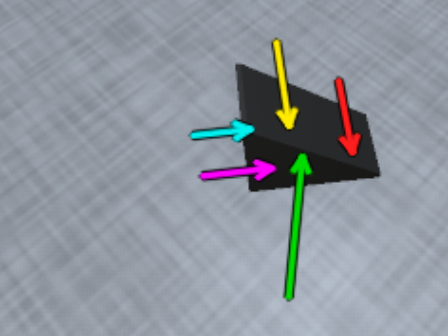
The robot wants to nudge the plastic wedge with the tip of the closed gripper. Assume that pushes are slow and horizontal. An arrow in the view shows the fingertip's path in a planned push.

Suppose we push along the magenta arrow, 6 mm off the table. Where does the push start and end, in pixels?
From [203, 176] to [272, 168]

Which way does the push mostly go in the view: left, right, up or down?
right

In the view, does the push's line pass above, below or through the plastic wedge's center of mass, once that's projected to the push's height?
Below it

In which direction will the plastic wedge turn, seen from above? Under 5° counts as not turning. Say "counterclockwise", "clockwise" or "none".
counterclockwise
